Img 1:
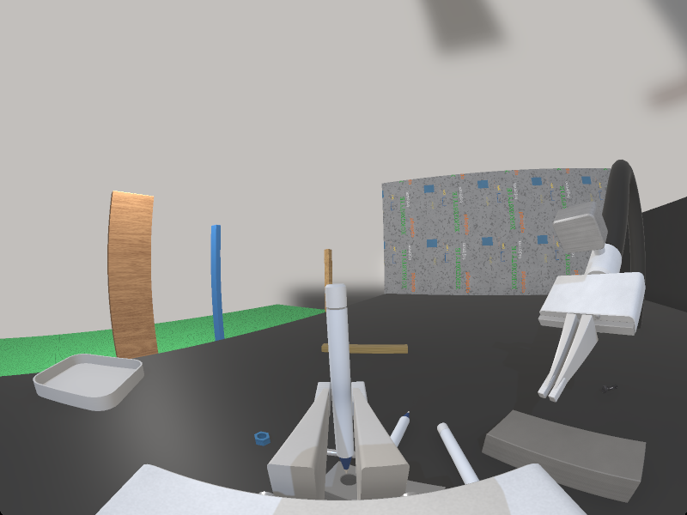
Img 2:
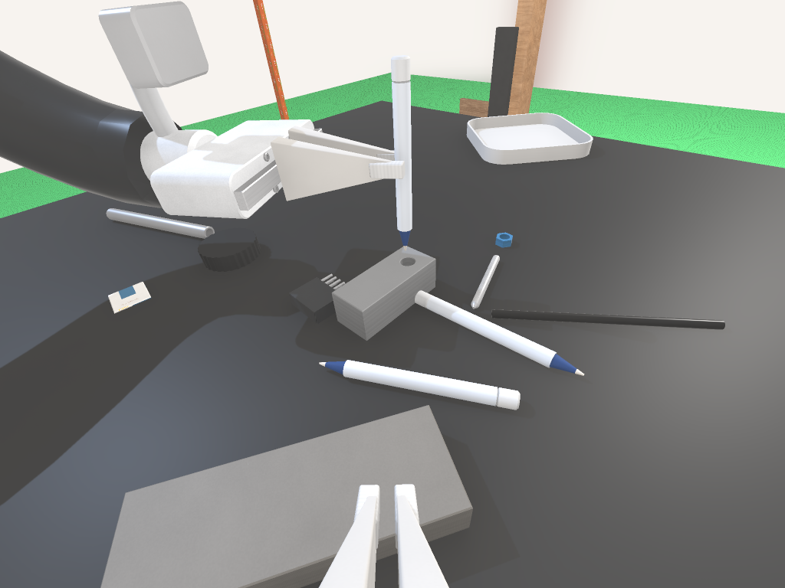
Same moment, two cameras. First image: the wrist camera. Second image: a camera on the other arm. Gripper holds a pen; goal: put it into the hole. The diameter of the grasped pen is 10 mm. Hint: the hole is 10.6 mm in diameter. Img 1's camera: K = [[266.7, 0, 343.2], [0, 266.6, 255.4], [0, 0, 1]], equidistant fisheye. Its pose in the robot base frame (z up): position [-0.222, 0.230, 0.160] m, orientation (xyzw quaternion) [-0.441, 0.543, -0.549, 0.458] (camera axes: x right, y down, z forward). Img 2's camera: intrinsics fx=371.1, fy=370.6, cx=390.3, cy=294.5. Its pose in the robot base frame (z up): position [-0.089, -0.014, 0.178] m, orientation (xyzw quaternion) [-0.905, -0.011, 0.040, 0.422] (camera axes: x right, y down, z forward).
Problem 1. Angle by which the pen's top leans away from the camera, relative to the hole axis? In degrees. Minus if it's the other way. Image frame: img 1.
+1
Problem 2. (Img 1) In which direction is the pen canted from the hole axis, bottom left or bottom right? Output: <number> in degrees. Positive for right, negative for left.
+2
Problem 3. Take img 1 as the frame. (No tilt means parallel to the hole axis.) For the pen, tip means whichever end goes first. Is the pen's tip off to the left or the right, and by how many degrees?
The right, 2°
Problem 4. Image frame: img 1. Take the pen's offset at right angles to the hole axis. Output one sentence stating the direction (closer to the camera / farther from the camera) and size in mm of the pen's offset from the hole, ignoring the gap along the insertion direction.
The pen is 2 mm closer to the camera.
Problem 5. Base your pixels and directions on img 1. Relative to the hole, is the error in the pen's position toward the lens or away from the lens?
Toward the lens
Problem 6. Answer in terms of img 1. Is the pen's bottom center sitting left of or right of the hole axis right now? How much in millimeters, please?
Left, 2 mm
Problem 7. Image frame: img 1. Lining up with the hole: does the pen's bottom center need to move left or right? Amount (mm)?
Right, 2 mm
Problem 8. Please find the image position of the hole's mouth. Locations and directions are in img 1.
(349, 479)
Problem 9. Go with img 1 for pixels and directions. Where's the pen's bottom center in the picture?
(346, 472)
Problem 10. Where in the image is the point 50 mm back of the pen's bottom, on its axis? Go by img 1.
(342, 407)
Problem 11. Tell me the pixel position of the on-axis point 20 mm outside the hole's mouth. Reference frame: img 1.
(349, 457)
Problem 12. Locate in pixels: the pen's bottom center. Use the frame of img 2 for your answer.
(405, 250)
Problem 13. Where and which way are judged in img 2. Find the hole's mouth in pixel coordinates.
(407, 261)
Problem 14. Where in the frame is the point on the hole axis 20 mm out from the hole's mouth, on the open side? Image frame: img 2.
(406, 237)
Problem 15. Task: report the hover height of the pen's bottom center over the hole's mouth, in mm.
8 mm
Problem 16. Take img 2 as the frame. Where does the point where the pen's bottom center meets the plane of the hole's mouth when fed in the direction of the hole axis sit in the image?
(405, 259)
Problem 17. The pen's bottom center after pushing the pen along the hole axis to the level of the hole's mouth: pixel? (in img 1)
(346, 481)
